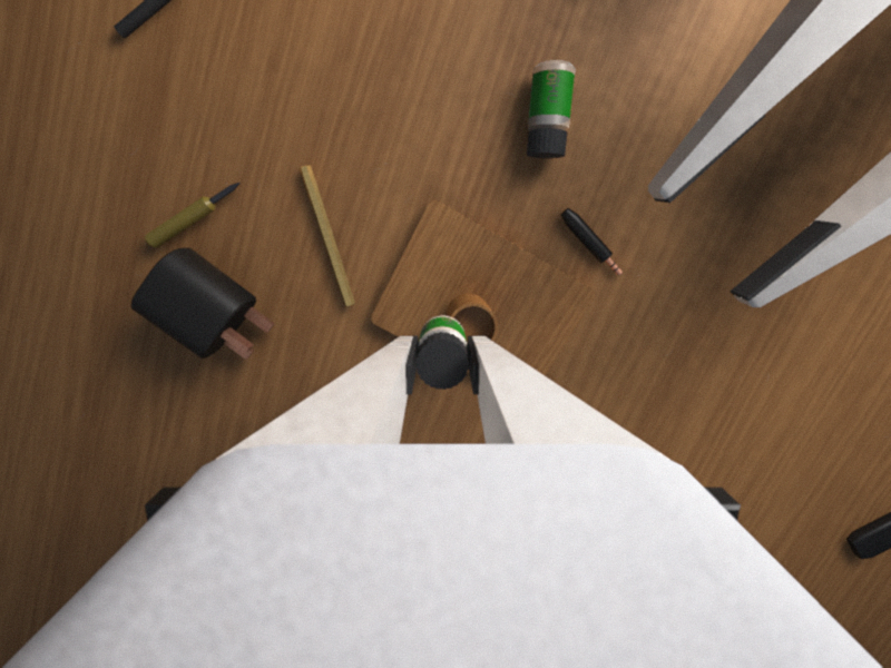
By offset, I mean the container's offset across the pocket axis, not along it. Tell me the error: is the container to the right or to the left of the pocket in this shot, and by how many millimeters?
To the left, 17 millimeters
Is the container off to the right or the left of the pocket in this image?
The left
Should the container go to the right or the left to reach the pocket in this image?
The right
